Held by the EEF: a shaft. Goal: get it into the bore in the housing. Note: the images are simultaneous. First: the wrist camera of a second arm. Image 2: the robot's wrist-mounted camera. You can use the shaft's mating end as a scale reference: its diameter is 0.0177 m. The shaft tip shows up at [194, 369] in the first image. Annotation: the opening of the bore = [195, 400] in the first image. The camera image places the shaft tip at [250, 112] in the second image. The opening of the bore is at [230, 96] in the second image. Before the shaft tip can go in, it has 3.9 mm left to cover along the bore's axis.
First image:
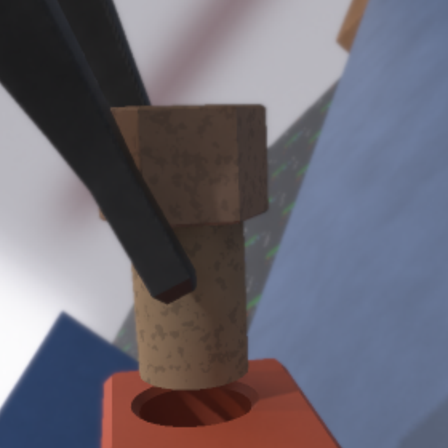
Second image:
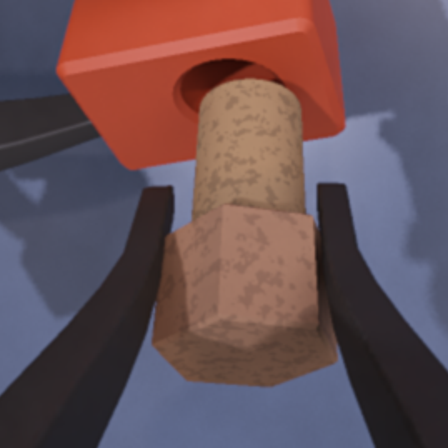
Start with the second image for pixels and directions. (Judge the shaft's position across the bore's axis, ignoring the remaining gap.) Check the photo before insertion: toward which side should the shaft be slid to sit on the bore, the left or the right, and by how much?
The left, 4 mm
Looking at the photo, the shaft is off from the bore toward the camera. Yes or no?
Yes
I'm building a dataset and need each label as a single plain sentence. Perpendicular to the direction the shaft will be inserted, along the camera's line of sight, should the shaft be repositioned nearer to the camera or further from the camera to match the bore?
It should be repositioned further from the camera.
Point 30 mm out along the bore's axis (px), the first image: [183, 212]
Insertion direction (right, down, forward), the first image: [0.03, 0.96, 0.29]
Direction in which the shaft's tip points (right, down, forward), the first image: [0.03, 0.96, 0.29]
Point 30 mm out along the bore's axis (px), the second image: [223, 253]
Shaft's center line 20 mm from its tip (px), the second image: [249, 215]
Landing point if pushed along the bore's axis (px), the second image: [250, 94]
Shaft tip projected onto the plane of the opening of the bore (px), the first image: [195, 391]
